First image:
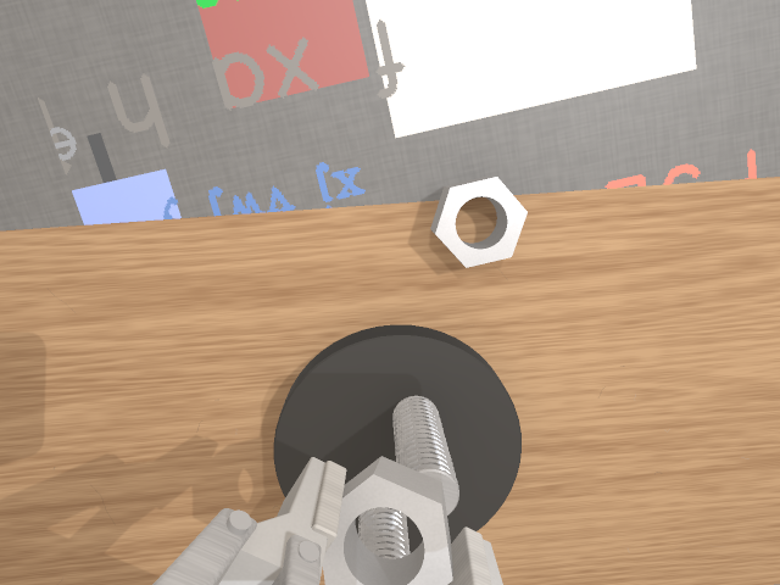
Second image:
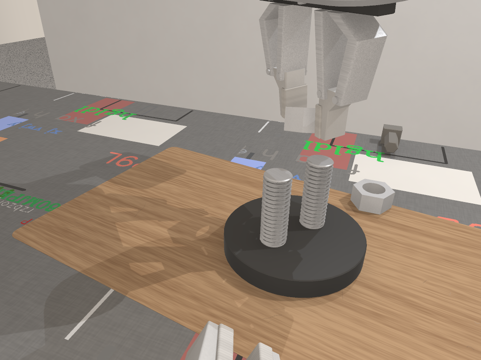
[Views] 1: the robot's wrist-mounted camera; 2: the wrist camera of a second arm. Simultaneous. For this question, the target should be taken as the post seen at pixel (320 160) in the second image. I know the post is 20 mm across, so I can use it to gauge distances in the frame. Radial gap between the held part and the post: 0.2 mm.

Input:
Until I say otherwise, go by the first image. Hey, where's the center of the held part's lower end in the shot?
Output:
(390, 521)
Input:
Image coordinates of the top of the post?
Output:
(429, 496)
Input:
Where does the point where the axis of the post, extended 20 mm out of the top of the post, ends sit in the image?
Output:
(437, 541)
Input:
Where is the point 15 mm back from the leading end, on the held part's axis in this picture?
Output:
(384, 545)
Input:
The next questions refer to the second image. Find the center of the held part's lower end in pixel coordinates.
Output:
(308, 131)
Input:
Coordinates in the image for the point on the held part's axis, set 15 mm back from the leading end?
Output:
(310, 110)
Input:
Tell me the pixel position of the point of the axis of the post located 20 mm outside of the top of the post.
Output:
(323, 134)
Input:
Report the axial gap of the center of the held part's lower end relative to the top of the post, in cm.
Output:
1.72 cm
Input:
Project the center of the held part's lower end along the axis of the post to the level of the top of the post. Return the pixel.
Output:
(306, 153)
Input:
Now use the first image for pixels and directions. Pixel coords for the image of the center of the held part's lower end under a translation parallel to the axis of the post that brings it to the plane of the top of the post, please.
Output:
(388, 485)
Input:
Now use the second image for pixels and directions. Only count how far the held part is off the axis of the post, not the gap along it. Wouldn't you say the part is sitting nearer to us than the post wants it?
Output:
No
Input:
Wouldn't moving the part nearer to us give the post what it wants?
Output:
Yes
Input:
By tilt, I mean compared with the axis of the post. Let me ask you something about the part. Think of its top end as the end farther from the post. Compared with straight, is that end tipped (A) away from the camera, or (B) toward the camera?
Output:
A
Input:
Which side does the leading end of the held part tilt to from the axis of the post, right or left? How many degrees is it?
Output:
right, 2°
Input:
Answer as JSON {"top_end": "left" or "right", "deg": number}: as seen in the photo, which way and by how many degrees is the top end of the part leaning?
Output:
{"top_end": "left", "deg": 2}
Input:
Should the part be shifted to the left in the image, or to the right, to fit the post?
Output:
It should be shifted to the right.
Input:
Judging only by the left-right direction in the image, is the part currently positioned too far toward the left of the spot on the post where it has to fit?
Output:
Yes
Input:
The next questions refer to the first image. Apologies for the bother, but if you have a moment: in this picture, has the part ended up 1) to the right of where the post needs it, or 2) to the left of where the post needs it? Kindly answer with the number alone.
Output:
2
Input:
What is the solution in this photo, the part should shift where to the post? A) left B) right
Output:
B
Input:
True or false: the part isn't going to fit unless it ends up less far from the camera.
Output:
False
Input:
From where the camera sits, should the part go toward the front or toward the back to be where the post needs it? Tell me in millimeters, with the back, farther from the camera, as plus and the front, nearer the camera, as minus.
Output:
+6.1 mm
